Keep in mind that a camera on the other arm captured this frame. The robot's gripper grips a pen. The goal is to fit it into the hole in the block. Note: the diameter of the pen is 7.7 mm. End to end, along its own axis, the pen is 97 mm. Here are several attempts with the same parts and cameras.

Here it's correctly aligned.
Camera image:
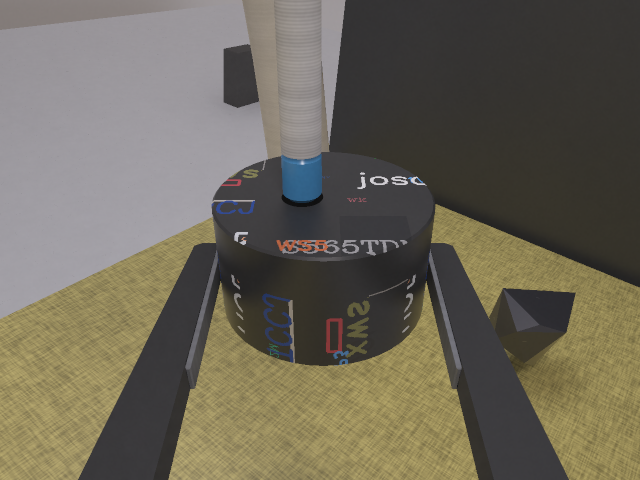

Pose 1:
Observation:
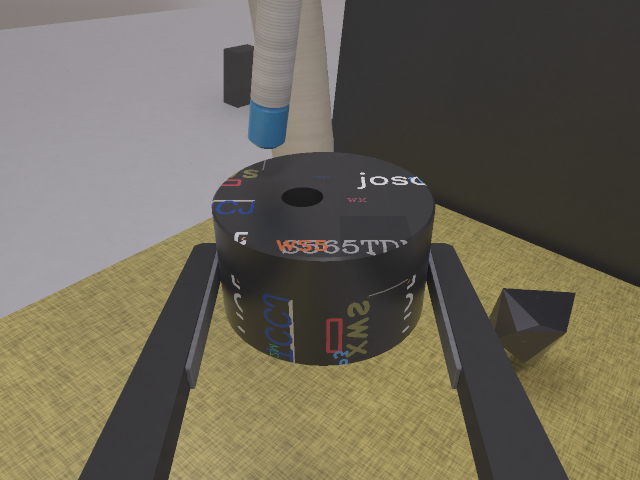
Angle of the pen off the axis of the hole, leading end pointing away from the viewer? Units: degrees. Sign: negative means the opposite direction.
8.6

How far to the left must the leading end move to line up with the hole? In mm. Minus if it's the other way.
-6.8

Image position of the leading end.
[266, 141]

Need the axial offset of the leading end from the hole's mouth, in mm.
7.8

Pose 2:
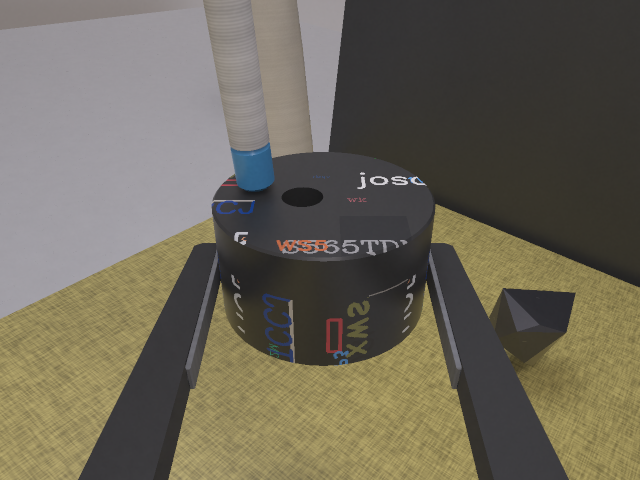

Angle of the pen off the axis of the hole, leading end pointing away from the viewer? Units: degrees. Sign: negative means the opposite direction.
4.4

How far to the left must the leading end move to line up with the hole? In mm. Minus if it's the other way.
-9.1

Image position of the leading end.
[256, 184]

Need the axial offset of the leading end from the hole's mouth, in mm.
0.9

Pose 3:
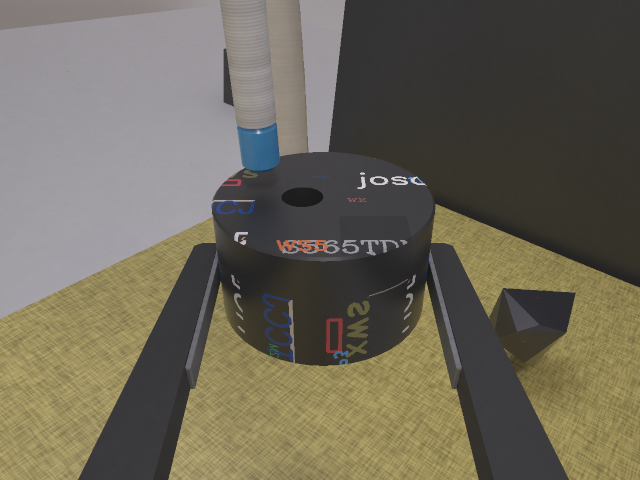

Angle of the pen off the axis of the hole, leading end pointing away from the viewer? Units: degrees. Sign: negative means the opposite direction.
2.0

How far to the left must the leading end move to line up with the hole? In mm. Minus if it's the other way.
-7.9

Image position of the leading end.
[261, 166]

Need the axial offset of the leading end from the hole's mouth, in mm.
4.2

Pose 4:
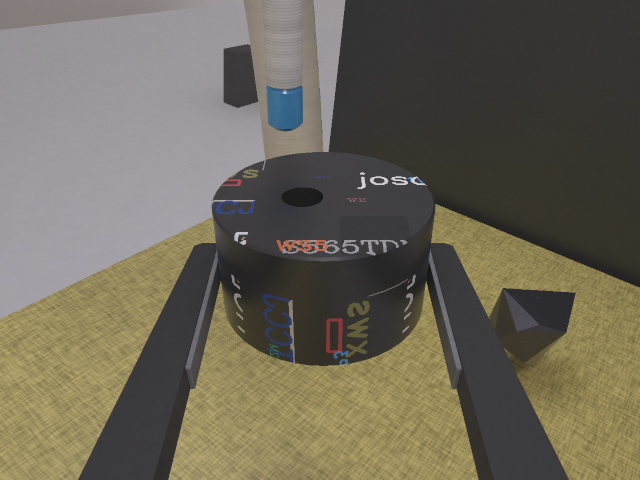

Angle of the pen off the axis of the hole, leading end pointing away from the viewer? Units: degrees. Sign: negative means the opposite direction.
2.7

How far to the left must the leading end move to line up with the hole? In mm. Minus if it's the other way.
-3.1

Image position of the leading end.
[285, 125]

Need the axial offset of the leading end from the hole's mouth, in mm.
7.7

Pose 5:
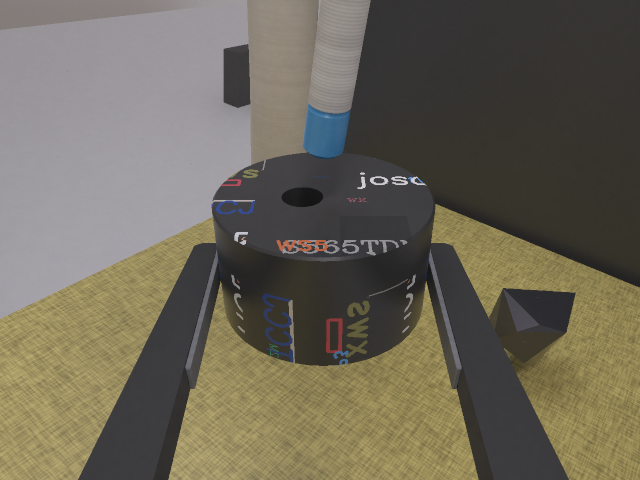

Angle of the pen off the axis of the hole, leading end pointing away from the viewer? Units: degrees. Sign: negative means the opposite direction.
6.0

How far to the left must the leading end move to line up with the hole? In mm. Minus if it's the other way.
4.0

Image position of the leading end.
[322, 151]

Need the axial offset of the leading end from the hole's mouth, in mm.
10.0

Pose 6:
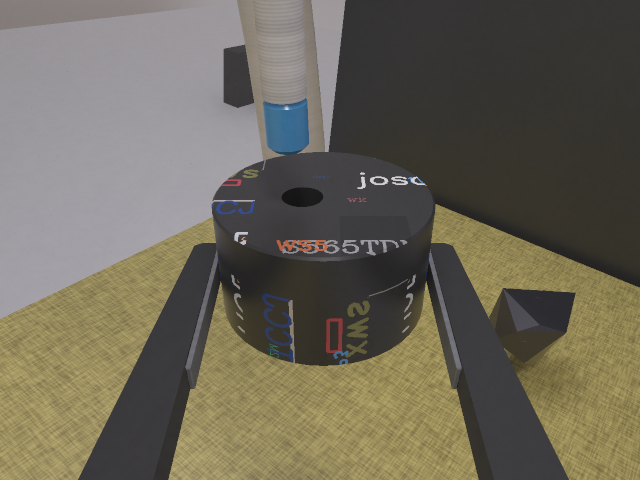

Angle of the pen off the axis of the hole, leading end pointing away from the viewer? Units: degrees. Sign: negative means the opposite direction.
2.0

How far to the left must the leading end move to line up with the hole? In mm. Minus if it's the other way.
-2.4

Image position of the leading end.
[288, 147]

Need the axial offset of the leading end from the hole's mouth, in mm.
11.8

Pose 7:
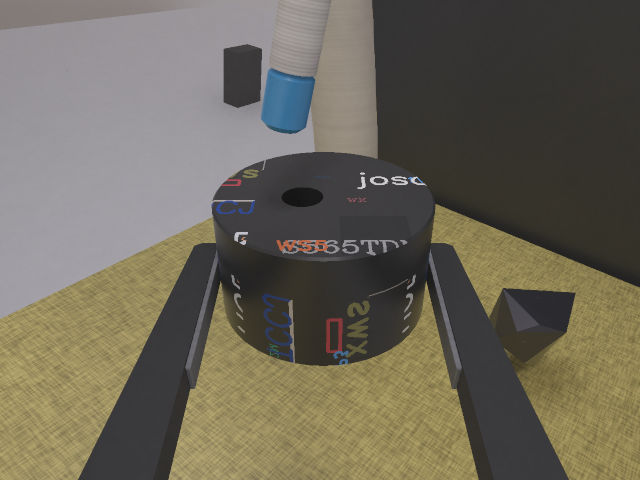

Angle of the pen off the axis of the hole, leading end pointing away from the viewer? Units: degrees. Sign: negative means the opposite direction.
-2.4

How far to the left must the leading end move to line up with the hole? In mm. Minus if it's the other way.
-3.2

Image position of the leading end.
[282, 127]

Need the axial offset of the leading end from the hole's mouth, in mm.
17.8
